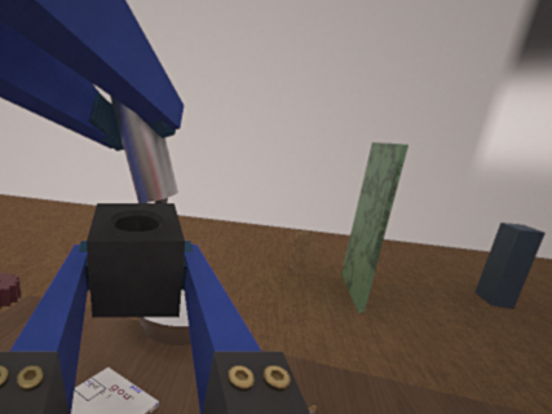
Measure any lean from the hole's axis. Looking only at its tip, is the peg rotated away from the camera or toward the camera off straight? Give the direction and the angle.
Toward the camera, 12°
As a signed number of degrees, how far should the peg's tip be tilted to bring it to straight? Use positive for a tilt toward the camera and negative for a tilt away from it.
-12°
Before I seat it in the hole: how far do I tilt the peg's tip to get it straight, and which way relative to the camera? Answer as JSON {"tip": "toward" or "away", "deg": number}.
{"tip": "away", "deg": 12}
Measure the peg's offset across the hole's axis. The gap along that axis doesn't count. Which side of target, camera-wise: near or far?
Near.
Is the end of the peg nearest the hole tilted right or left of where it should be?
right
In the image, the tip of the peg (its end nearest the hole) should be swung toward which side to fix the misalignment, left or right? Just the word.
left
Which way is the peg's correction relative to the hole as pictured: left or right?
Left
